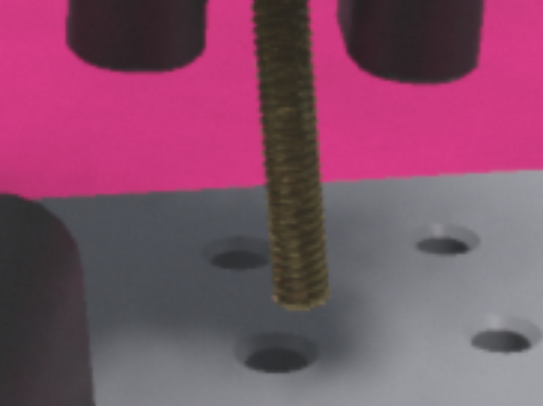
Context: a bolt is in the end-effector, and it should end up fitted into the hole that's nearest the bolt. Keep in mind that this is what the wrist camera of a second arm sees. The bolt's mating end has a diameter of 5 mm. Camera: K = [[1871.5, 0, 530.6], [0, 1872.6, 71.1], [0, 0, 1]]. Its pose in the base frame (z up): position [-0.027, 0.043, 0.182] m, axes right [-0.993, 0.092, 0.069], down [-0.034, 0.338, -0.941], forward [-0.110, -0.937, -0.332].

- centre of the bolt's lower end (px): (301, 297)
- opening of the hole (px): (276, 352)
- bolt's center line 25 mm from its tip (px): (282, 26)
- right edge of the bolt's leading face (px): (329, 296)
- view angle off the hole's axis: 61.8°
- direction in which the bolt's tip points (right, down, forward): [0.02, 0.93, 0.36]
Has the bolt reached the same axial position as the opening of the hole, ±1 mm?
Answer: no
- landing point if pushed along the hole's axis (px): (300, 348)
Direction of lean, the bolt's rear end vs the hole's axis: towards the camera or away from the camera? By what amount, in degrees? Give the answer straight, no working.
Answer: towards, 1.3°
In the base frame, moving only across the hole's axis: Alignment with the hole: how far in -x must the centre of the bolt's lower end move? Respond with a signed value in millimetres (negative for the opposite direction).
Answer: -2.0
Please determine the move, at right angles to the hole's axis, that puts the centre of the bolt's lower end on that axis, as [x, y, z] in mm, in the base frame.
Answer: [2.0, 0.7, 0.0]
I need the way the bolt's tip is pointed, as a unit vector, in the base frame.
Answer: [-0.09, -0.02, -1.00]
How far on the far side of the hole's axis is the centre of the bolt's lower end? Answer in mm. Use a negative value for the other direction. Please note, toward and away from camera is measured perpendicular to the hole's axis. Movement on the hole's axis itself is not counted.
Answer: 0.6
